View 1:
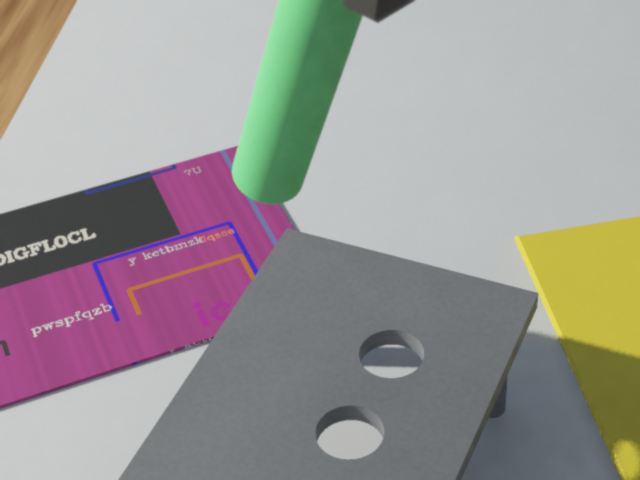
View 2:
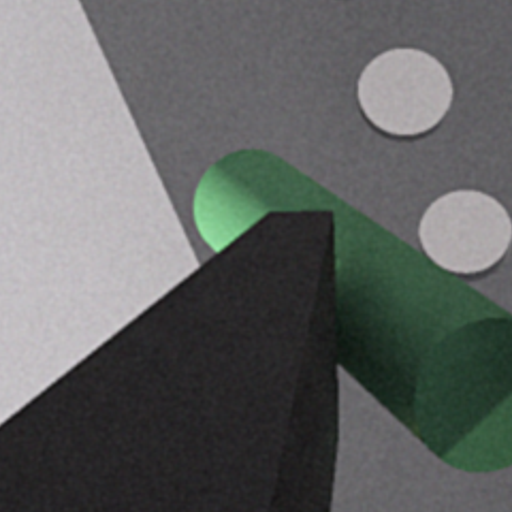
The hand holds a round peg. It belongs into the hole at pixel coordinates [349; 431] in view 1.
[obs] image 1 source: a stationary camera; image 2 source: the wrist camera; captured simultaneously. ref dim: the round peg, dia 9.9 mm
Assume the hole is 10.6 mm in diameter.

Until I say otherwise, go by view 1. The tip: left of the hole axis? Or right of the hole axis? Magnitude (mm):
Left, 8.7 mm
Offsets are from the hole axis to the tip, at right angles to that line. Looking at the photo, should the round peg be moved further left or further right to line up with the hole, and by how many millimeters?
Further right, 8.7 mm
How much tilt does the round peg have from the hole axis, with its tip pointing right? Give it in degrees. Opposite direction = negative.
-14.7
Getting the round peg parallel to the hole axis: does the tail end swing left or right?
Left
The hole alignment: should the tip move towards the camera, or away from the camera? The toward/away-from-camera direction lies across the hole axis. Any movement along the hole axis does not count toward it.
Towards
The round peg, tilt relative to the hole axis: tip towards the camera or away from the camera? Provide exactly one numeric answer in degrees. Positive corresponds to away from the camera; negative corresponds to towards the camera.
14.3
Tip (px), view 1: (268, 174)
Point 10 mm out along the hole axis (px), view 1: (347, 388)
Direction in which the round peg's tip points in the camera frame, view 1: [-0.22, 0.55, 0.80]
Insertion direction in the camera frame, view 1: [0.05, 0.74, 0.67]
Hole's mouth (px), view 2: (404, 95)
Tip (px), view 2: (248, 203)
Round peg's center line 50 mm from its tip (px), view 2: (446, 361)
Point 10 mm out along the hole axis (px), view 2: (403, 115)
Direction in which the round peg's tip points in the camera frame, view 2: [-0.35, -0.09, 0.93]
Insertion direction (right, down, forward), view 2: [0.00, -0.14, 0.99]
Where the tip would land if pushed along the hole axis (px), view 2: (284, 98)
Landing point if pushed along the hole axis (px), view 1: (289, 387)
